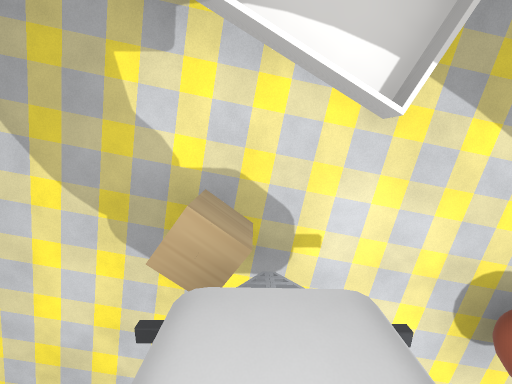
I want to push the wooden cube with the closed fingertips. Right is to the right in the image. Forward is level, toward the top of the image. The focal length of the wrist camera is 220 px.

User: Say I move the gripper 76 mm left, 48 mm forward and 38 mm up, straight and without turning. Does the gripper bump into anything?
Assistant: Yes

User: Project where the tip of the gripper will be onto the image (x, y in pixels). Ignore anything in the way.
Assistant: [113, 234]
